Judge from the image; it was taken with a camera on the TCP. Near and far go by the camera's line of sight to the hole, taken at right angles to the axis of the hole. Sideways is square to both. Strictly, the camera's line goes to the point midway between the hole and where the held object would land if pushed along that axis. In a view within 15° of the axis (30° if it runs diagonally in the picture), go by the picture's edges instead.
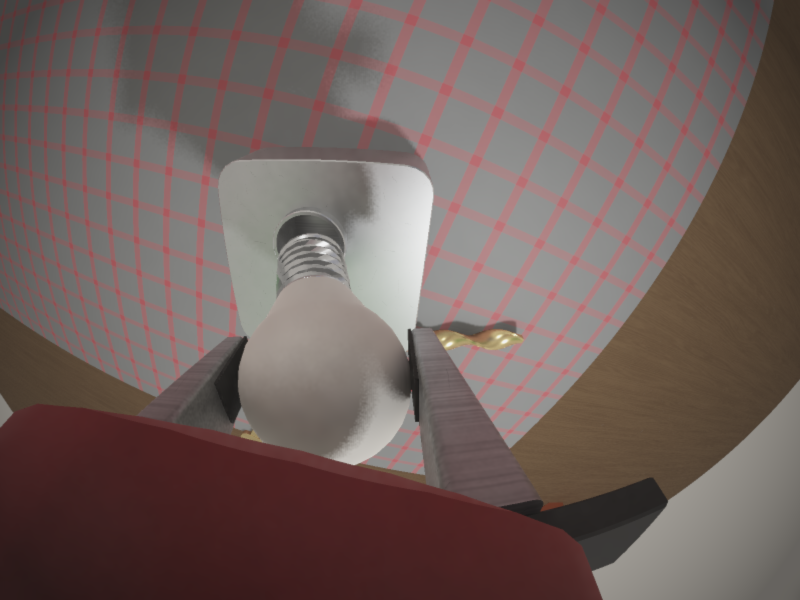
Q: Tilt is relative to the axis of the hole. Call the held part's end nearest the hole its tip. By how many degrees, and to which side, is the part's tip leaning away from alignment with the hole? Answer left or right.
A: 19 degrees, left

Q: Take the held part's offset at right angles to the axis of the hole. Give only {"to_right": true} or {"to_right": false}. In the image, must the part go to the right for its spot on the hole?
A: {"to_right": false}

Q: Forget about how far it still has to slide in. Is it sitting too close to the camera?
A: No

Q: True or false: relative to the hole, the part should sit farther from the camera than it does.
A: False
